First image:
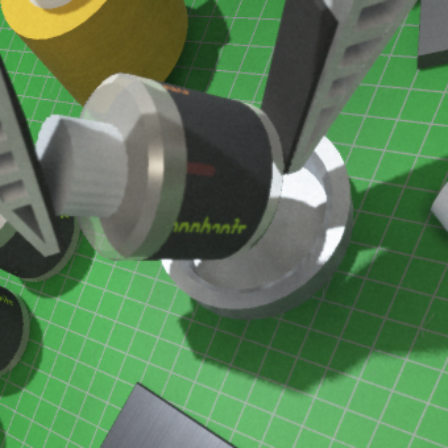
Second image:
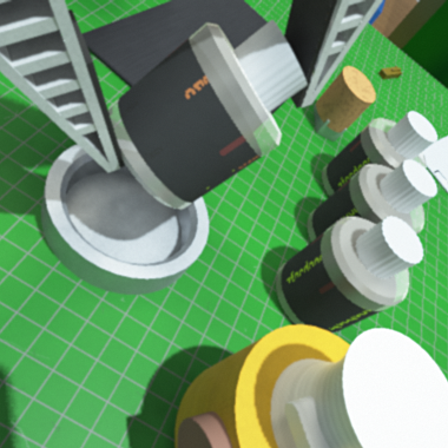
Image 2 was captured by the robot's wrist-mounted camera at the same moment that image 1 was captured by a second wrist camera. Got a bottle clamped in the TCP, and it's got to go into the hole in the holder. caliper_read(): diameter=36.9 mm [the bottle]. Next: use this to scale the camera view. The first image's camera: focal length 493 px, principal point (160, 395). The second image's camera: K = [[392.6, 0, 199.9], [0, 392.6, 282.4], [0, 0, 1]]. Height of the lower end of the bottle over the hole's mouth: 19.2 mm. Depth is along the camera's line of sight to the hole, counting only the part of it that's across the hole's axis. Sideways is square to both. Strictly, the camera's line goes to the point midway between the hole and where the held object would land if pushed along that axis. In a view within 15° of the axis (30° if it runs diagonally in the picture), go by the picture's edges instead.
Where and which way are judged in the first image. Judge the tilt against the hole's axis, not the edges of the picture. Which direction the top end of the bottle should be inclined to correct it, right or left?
It should be inclined to the right.
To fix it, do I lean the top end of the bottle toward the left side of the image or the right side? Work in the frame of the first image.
Right side
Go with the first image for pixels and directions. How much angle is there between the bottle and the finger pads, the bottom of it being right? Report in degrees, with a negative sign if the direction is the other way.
60
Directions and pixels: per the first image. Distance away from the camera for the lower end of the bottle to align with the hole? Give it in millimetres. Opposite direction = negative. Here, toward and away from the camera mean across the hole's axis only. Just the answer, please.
3
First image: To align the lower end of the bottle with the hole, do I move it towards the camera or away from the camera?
Away
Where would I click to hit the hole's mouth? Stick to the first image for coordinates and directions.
(245, 212)
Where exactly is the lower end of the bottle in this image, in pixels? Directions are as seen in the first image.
(232, 185)
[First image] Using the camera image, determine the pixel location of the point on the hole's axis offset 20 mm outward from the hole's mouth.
(224, 178)
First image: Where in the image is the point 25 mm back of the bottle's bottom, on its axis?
(154, 177)
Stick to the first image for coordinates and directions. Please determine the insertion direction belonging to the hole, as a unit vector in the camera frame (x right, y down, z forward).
[0.42, 0.10, 0.90]
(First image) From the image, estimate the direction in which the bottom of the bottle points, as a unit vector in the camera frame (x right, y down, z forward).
[0.81, -0.16, 0.57]
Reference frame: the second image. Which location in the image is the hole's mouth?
(134, 203)
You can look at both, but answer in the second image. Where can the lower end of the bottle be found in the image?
(146, 161)
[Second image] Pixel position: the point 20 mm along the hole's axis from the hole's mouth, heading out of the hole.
(152, 165)
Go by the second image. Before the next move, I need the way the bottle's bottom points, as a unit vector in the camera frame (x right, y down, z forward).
[-0.81, 0.46, 0.37]
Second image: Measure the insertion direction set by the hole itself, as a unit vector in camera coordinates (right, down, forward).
[-0.42, 0.43, 0.80]
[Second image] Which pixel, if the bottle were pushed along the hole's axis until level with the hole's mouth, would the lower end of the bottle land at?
(129, 197)
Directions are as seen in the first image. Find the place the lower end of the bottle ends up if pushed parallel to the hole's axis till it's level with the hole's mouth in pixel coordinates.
(251, 217)
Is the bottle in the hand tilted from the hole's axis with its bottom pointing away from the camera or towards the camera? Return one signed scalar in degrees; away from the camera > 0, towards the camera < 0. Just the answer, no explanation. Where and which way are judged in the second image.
-23
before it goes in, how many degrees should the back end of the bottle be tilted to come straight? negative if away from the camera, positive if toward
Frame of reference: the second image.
+23°
